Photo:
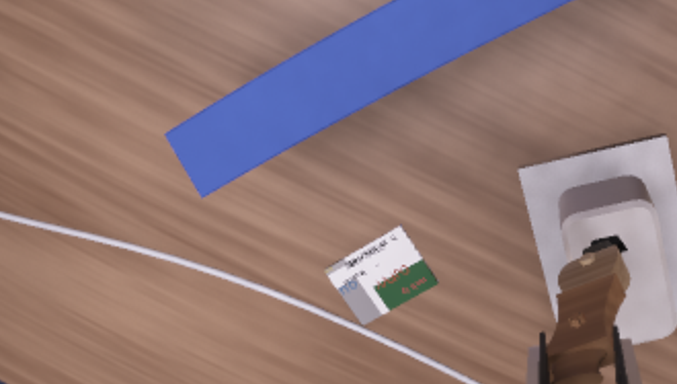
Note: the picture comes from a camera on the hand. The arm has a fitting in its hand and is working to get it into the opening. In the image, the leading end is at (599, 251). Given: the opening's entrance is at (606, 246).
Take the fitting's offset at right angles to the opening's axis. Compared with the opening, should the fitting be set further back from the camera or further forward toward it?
Further back

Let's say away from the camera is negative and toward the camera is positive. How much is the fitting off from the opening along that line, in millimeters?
+1.2 mm

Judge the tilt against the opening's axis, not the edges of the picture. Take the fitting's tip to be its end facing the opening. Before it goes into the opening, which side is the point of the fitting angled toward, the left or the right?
It's angled toward the right.

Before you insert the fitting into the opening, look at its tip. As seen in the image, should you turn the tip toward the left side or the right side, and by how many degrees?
The left side, 9.1 degrees

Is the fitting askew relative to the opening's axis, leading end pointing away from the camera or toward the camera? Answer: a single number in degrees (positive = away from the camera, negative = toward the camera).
-1.0

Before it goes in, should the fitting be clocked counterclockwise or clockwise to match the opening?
clockwise

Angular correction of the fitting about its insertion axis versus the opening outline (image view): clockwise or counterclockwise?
clockwise

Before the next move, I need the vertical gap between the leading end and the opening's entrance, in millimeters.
5.9 mm

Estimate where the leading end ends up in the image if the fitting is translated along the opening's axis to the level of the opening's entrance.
(597, 244)
